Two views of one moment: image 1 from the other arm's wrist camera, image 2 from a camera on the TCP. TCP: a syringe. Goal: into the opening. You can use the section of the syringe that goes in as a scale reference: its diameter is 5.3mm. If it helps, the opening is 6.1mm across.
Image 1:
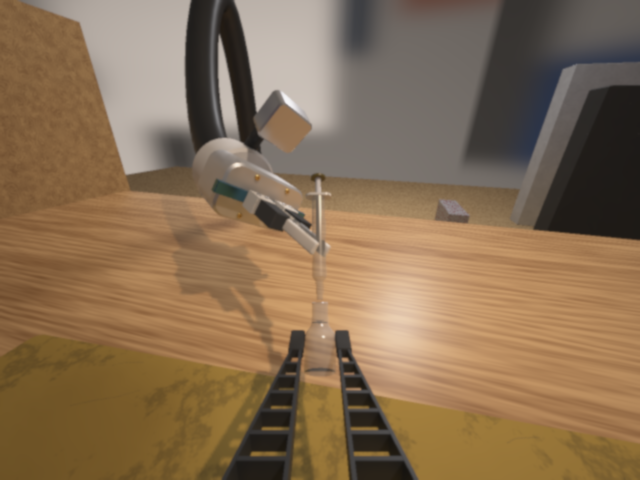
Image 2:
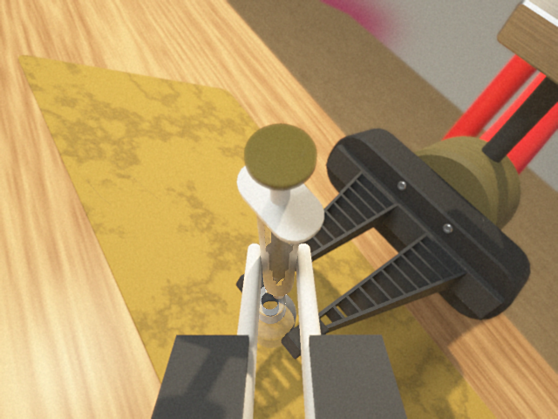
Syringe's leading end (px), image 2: [278, 292]
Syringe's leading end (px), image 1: [319, 299]
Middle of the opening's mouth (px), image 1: [320, 302]
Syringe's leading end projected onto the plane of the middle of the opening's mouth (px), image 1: [319, 302]
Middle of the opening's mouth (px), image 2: [270, 300]
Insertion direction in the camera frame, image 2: [0.00, 0.43, 0.90]
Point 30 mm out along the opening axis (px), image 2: [268, 274]
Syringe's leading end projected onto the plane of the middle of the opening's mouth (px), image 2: [278, 294]
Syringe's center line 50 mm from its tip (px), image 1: [318, 227]
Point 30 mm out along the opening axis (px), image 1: [320, 257]
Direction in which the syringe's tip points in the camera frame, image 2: [0.00, 0.42, 0.91]
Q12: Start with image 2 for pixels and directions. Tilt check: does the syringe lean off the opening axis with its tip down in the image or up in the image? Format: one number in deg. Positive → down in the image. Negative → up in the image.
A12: -1
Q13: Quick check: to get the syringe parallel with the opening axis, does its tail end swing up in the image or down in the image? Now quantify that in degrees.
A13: Up, 1 deg
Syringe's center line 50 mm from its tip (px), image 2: [279, 242]
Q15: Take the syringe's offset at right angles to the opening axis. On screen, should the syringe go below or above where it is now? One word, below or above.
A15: below
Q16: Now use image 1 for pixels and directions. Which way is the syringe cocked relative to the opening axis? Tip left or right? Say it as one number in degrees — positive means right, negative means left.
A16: 1
